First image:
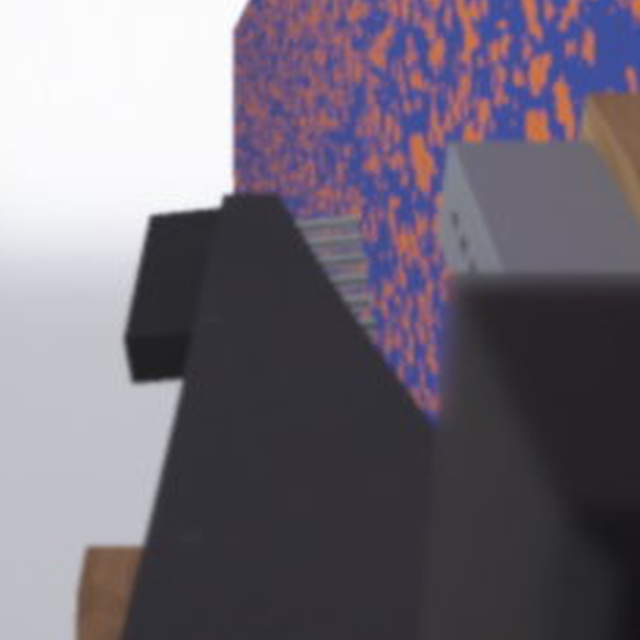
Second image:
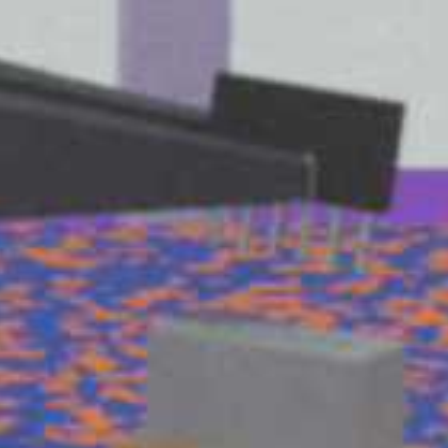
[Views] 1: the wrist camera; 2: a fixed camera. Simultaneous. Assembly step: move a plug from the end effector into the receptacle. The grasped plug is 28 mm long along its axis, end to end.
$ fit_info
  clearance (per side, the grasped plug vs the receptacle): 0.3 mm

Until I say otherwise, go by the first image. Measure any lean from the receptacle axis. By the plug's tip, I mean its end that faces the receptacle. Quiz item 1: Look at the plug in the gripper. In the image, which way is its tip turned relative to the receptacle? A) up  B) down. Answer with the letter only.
A
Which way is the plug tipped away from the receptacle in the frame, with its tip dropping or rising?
rising
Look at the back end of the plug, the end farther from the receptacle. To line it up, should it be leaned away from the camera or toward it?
Toward it
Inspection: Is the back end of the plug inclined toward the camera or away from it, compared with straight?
The back end is inclined 9° away from the camera.
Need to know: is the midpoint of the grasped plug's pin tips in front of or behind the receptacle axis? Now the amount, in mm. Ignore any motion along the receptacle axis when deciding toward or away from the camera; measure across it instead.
1.1 mm behind
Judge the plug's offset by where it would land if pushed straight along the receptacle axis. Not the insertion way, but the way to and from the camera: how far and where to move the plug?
1.1 mm closer to the camera
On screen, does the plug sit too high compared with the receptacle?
Yes
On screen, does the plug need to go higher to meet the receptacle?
No
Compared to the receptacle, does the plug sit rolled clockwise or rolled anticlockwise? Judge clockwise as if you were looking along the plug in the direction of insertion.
Anticlockwise
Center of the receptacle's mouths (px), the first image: (477, 285)
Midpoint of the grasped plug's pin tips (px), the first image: (366, 268)
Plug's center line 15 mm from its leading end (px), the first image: (246, 280)
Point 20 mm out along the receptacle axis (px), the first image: (313, 285)
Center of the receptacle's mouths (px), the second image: (276, 333)
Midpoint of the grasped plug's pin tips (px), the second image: (286, 258)
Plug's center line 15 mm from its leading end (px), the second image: (299, 168)
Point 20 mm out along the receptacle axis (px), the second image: (277, 215)
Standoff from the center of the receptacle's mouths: 13.3 mm
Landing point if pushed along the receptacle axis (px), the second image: (285, 336)
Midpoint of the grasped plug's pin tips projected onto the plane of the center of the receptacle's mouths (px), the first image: (474, 268)
